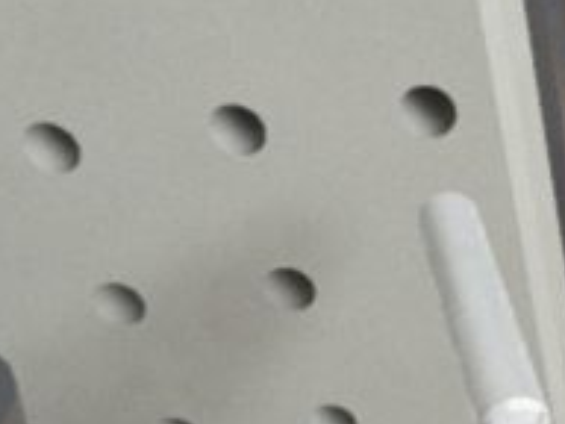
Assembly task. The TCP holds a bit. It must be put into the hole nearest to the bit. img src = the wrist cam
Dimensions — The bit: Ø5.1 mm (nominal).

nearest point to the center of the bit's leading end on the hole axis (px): x=408, y=199
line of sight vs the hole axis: 29 degrees
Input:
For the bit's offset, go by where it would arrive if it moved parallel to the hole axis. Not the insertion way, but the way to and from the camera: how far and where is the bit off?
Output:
0.6 mm too far from the camera
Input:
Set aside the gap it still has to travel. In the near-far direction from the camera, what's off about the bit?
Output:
It's too far from the camera.
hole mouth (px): x=427, y=112
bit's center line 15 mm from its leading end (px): x=482, y=325
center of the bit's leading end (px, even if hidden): x=446, y=215
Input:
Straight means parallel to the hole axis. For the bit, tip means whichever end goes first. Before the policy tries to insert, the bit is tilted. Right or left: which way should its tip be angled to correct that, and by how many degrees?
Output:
Right, 16 degrees
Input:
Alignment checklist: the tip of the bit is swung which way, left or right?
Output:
left
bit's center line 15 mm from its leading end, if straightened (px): x=426, y=322
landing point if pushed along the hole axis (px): x=462, y=126
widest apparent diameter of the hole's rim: 60 px
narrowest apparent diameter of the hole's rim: 52 px
